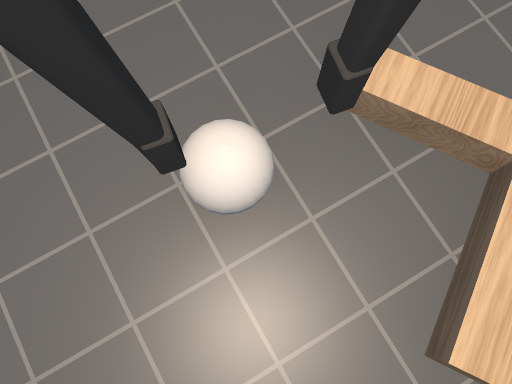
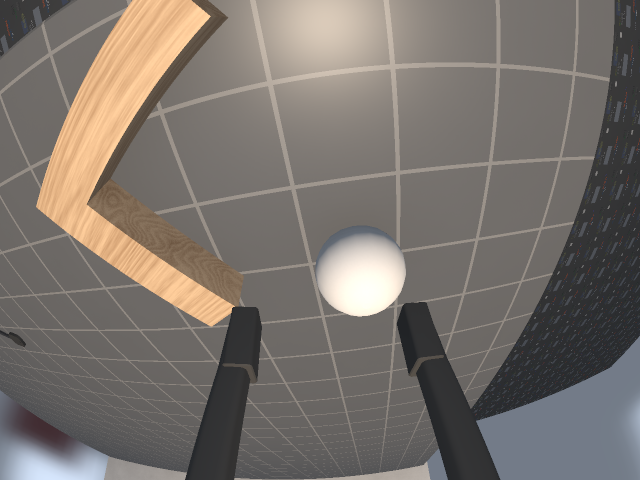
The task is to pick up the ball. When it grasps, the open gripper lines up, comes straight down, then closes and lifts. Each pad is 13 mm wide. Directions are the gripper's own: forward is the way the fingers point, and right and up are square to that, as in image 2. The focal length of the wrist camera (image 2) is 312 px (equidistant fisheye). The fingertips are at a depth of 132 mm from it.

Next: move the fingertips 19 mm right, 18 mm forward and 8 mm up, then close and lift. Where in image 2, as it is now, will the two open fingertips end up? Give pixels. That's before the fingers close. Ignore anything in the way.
(303, 274) and (431, 271)

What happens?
It's held firmly, and lifts cleanly.

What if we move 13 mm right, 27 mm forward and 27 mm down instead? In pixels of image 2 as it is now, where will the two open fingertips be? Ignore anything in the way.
(293, 307) and (401, 303)

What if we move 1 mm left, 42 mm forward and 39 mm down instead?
(272, 301) and (371, 299)
